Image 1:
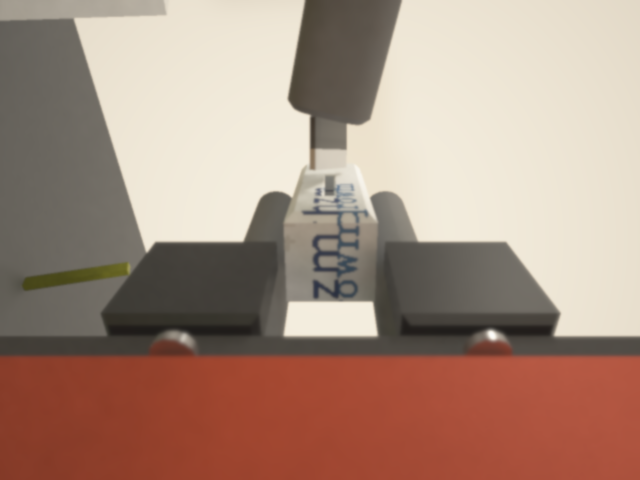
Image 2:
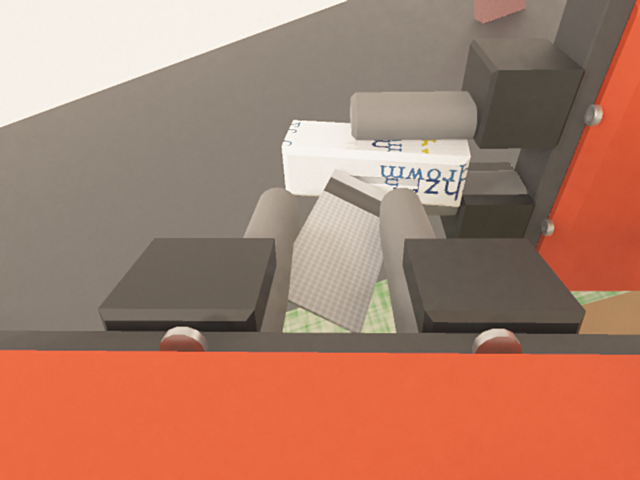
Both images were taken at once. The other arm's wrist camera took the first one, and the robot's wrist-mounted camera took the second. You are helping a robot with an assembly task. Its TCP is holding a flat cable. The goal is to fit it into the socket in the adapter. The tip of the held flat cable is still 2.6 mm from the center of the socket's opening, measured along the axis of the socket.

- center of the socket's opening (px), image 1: x=329, y=183
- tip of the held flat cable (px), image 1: x=329, y=168
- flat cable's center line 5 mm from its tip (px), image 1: x=329, y=144
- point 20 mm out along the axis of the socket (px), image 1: x=329, y=81
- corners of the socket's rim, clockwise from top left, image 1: x=325, y=174, x=334, y=174, x=334, y=195, x=323, y=195
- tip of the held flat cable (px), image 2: x=367, y=186
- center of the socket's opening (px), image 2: x=379, y=181
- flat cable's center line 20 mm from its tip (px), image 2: x=347, y=234
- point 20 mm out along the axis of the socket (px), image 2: x=374, y=230
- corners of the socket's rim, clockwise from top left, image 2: x=342, y=175, x=418, y=180, x=417, y=187, x=342, y=182
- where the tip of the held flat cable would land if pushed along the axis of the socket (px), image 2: x=368, y=180
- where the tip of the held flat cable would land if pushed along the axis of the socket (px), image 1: x=329, y=180
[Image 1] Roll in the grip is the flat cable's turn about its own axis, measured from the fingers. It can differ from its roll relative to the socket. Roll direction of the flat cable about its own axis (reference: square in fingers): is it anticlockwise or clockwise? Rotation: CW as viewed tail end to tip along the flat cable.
clockwise
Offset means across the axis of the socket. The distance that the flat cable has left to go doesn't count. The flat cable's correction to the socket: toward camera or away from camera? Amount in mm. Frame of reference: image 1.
Toward camera, 3.0 mm.
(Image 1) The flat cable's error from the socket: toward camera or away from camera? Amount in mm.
Away from camera, 3.0 mm.
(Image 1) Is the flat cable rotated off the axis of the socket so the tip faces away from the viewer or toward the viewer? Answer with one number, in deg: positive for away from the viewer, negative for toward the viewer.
-9
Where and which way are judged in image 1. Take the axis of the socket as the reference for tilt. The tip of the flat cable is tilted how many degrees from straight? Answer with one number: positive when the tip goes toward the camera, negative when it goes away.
+9°
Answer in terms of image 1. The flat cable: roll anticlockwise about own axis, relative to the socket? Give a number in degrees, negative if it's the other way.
-21
